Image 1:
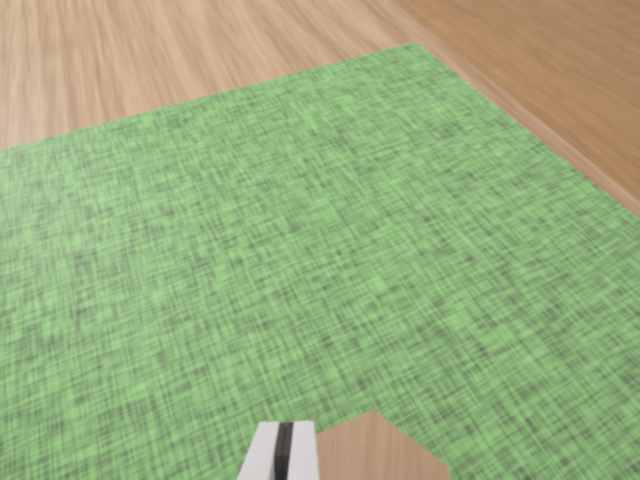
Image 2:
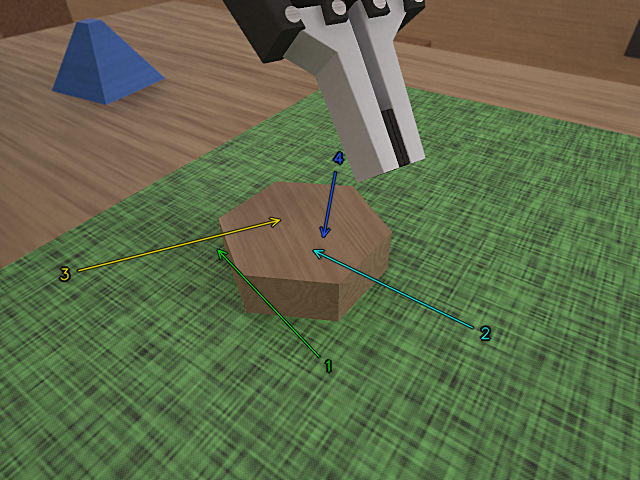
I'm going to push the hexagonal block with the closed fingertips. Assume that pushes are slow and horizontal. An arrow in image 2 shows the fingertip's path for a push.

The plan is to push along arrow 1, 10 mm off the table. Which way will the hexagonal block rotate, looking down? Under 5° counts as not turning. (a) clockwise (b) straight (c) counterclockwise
a
